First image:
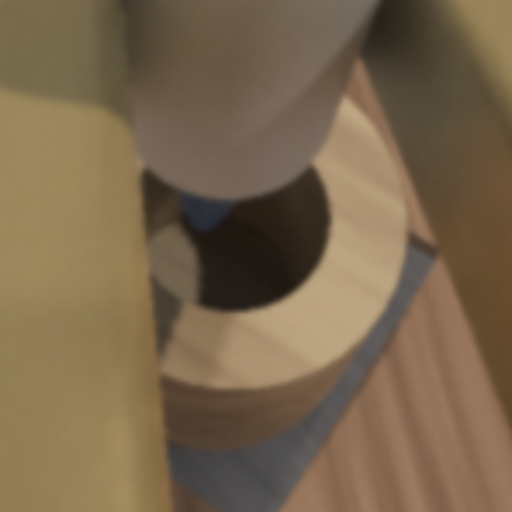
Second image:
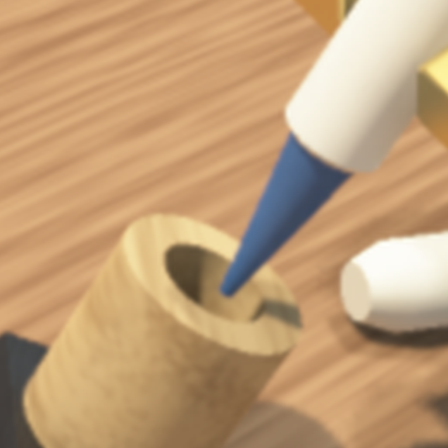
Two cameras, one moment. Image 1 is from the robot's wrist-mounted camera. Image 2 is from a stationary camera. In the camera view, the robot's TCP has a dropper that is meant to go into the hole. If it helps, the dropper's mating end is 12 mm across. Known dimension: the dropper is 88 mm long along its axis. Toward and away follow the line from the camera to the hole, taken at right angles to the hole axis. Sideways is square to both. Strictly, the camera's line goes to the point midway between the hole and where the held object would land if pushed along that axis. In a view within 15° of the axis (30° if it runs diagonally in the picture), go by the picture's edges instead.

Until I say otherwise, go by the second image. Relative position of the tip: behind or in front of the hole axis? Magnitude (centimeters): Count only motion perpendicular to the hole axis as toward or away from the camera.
0.09 cm in front
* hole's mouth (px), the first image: (230, 214)
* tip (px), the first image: (202, 218)
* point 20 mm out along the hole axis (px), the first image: (248, 142)
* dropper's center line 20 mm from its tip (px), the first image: (215, 146)
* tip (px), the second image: (225, 292)
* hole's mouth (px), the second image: (214, 282)
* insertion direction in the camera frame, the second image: [-0.43, 0.75, 0.50]
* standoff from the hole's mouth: 0.02 cm
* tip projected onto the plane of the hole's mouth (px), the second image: (225, 293)
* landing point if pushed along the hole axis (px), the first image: (202, 218)
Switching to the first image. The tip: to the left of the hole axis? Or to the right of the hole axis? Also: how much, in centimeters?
0.24 cm left
